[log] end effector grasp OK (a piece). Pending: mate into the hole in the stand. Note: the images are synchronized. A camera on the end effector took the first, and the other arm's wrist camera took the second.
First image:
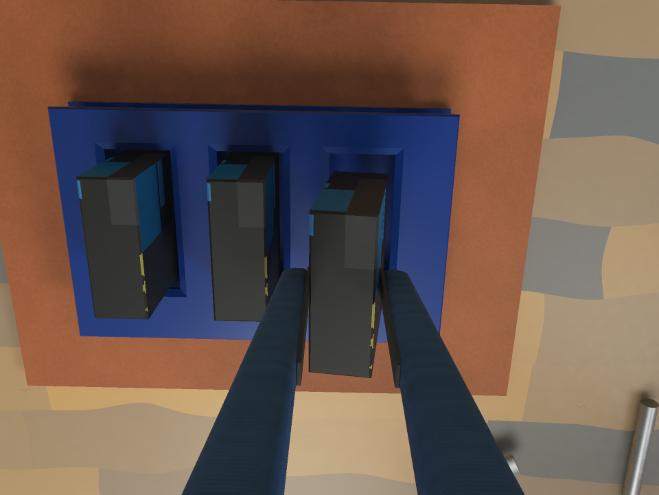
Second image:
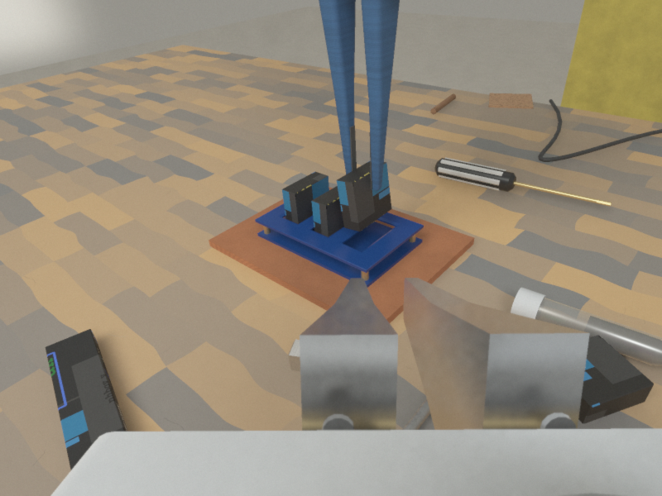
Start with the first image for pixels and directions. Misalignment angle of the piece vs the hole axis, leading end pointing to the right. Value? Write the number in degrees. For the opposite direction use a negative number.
8

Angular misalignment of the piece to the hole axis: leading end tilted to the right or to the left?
Right

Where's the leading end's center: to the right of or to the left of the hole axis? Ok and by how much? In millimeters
0.7 mm left

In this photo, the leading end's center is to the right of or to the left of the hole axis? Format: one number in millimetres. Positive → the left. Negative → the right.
0.7

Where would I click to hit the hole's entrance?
[359, 227]

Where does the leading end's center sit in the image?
[358, 241]

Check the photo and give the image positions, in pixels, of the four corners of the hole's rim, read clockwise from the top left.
[329, 154], [396, 155], [388, 295], [326, 293]

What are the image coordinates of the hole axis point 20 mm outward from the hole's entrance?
[363, 252]

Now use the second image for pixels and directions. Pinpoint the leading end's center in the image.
[368, 218]

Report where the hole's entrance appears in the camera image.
[369, 232]

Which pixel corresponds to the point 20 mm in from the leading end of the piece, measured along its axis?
[364, 192]

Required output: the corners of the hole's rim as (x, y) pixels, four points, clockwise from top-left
[341, 241], [376, 217], [396, 224], [361, 250]

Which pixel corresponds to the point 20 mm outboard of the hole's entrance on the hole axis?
[369, 208]

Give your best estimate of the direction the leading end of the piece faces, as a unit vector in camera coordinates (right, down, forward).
[0.16, 0.84, 0.51]

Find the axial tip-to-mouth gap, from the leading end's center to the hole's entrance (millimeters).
11.3

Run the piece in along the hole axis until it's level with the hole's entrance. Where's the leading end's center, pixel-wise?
[368, 232]

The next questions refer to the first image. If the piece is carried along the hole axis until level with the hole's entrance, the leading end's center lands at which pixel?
[357, 227]

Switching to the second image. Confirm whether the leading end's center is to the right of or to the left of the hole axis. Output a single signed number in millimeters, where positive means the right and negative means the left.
-0.6
